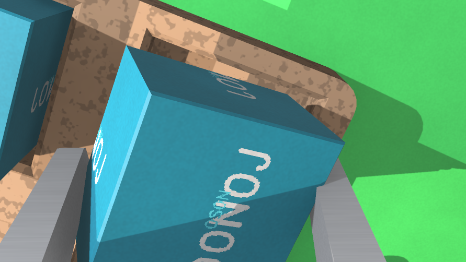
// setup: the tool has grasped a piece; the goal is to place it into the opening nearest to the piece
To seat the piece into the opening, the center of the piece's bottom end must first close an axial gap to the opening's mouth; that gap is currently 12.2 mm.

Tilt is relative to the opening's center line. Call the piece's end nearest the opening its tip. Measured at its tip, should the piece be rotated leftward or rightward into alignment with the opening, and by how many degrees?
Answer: Rightward, 19°

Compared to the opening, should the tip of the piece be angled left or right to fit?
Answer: Right.

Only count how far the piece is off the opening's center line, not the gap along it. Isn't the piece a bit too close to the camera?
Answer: Yes

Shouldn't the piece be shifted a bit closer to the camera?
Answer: No

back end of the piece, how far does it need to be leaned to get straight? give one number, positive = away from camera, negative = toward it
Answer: -3°

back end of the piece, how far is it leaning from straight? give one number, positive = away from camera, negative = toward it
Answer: +3°

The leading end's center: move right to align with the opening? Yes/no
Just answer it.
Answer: yes

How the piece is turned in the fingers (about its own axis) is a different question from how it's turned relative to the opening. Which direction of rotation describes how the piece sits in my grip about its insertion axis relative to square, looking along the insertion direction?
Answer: Clockwise
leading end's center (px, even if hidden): (182, 148)
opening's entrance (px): (206, 148)
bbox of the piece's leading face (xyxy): [76, 47, 283, 227]
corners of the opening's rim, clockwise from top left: (151, 37), (319, 101), (252, 242), (99, 192)
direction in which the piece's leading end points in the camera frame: [-0.33, -0.42, 0.85]
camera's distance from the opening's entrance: 13.8 cm
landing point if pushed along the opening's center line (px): (186, 133)
